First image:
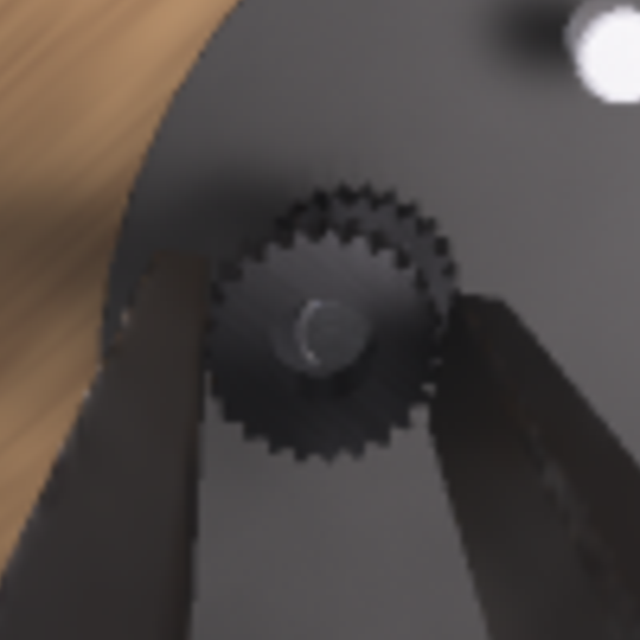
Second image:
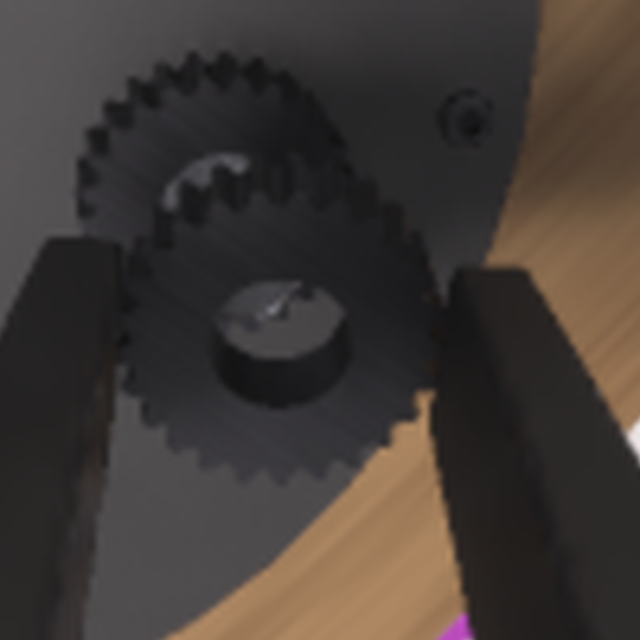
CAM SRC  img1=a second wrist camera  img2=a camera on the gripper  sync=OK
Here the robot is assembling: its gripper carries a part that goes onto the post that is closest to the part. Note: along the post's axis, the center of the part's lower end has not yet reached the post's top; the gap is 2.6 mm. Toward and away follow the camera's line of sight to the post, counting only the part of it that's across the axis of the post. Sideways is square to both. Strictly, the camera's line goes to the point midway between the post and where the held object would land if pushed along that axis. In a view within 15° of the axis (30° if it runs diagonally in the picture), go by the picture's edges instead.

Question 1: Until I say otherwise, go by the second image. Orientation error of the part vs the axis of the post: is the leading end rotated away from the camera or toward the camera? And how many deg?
4° away
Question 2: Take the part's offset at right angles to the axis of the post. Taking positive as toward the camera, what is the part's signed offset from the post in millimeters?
-2 mm
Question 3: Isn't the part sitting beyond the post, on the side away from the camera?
Yes
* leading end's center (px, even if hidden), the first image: [318, 326]
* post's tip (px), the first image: [340, 334]
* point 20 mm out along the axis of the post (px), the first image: [323, 389]
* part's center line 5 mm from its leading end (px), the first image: [321, 339]
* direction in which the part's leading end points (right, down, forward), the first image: [-0.05, -0.27, 0.96]
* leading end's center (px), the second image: [277, 298]
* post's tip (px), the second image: [245, 272]
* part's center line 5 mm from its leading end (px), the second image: [279, 323]
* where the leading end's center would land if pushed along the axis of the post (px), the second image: [272, 286]
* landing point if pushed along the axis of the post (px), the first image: [321, 319]
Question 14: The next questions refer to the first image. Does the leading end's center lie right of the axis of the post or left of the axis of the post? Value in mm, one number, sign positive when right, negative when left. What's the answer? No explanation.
-3
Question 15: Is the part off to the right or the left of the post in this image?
The left
